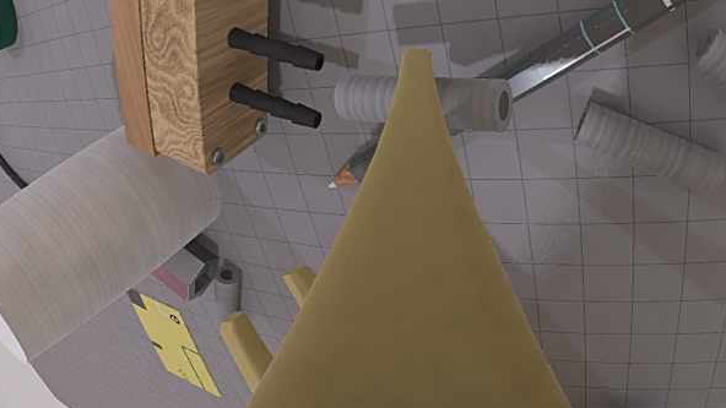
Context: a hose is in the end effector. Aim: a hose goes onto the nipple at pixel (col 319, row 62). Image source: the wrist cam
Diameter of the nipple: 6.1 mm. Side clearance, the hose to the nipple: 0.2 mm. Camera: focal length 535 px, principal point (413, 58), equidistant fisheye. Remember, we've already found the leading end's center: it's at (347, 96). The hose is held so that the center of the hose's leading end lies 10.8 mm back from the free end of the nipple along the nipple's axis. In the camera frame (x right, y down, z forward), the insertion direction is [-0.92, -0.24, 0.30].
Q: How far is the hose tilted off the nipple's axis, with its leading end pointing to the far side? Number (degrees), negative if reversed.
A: 13
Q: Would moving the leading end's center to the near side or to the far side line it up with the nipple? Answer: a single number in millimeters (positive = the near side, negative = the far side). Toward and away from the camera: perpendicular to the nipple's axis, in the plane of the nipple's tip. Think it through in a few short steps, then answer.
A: Leading end at (347, 96), nipple at (319, 62)
Gap along the axis ≈ 10.8 mm
Pushed straight on, it lands at (310, 85)
Its miss has a component of 2.1 px to the near side
Scale that way ≈ 1.75 px/mm
Offset = 2.1 / 1.75 = 1.2 mm
=> -1.2
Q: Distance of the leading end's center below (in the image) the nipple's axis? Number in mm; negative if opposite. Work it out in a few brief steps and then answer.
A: Leading end at (347, 96), nipple at (319, 62)
Gap along the axis ≈ 10.8 mm
Pushed straight on, it lands at (310, 85)
Its miss has a component of 24.7 px toward the bottom of the picture
Scale that way ≈ 3.81 px/mm
Offset = 24.7 / 3.81 = 6.5 mm
=> 6.5
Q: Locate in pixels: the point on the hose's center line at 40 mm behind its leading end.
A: (496, 105)
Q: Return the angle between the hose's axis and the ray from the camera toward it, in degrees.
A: 54°
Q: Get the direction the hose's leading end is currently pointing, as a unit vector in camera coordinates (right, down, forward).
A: [-0.87, -0.01, 0.49]
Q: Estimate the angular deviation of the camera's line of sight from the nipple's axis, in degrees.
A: 63°
